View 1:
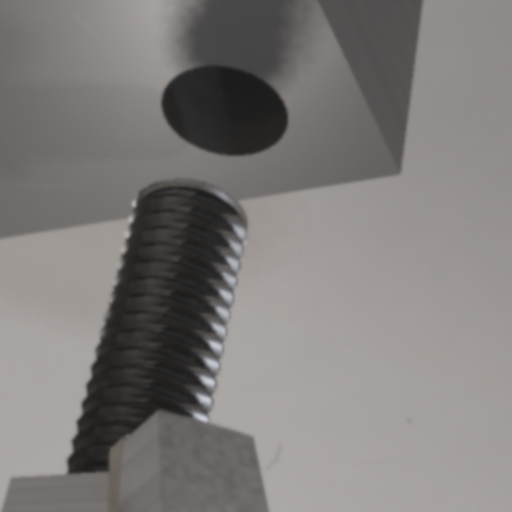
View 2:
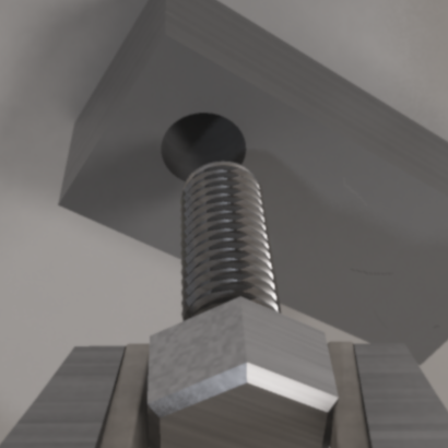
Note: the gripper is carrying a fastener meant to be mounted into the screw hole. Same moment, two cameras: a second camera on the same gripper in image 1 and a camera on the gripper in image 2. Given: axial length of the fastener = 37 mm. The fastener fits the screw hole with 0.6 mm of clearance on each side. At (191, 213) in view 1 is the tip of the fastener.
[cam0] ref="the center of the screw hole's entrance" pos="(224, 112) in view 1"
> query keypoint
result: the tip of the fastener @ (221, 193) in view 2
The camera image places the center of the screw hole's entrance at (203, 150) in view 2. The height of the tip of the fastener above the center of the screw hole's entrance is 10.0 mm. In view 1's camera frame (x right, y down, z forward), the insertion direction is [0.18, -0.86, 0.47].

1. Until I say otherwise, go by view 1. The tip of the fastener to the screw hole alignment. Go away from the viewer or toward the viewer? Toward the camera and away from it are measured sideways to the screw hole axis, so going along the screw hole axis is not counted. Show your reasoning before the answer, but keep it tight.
View 1: tip at (191, 213), screw hole at (224, 112)
View 2: tip at (221, 193), screw hole at (203, 150)
Let g be the gap along the axis, d the offset away from view 1's camera, and s the offset to the right in view 1
s ≈ -0.8 mm
In view 1 it looks 8.6 mm out along the axis: 0.75 g + 0.66 d = 8.6
In view 2 it looks 1.9 mm across the axis (right is positive): 0.93 d - 0.37 s = 1.9
Solving: g = 9.9 mm, d = 1.7 mm
So: toward

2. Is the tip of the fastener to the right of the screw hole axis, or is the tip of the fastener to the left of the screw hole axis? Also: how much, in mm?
left, 0.8 mm
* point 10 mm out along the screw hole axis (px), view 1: (204, 204)
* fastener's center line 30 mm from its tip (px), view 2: (237, 383)
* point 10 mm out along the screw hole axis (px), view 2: (206, 193)
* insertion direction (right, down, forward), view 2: [-0.10, -0.61, 0.79]
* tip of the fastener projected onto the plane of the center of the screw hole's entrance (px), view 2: (218, 150)
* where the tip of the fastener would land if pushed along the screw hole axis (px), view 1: (212, 123)
